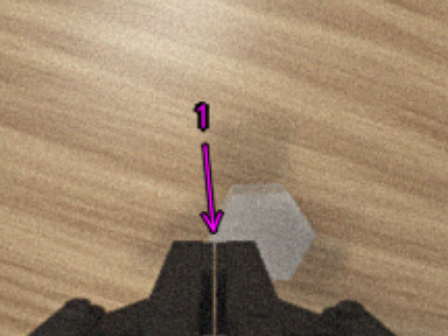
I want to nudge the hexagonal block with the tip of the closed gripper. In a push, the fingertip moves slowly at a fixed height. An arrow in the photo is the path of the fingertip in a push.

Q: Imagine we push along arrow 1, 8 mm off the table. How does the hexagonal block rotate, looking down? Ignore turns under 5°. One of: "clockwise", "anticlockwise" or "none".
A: anticlockwise
